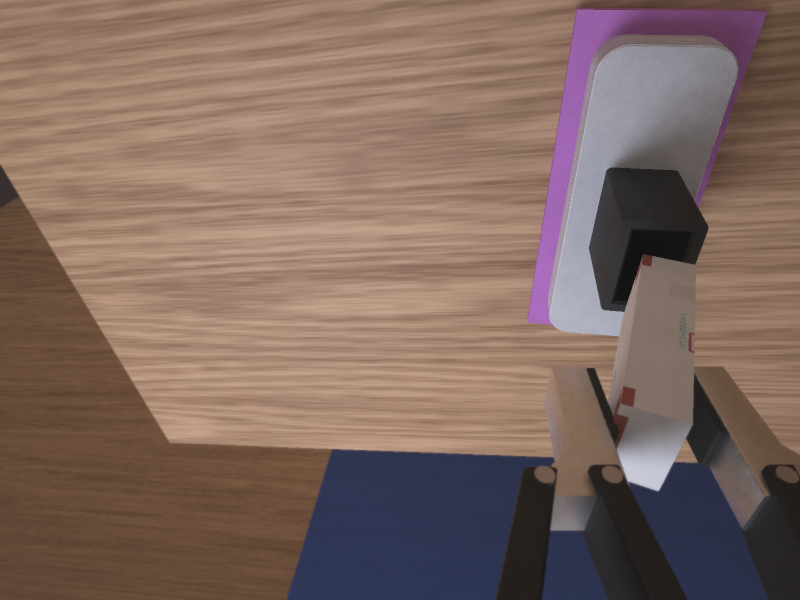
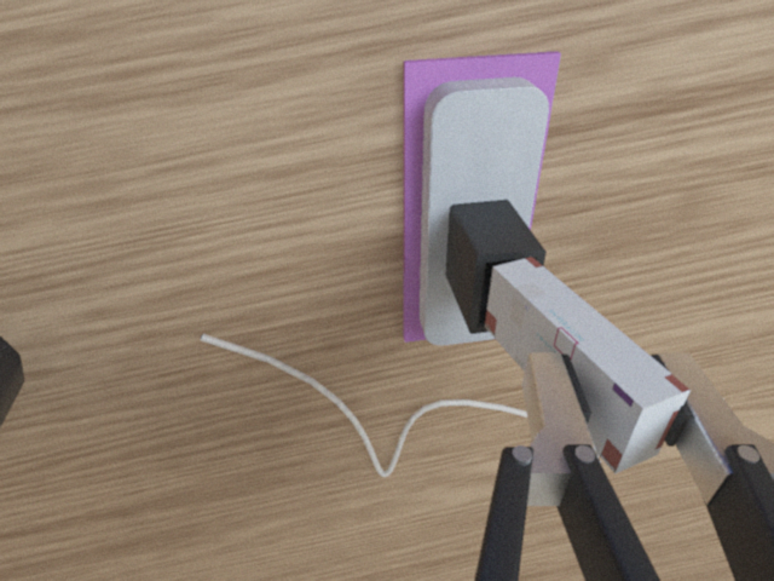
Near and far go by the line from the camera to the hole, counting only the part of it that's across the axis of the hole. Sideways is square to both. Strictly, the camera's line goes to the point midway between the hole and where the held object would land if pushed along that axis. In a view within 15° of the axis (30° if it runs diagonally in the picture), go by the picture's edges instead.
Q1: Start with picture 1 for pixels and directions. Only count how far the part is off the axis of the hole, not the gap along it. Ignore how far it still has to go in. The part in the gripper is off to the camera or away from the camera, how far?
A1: Away from the camera, 5.6 mm.
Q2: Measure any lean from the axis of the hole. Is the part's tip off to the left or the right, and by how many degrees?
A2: The right, 13°
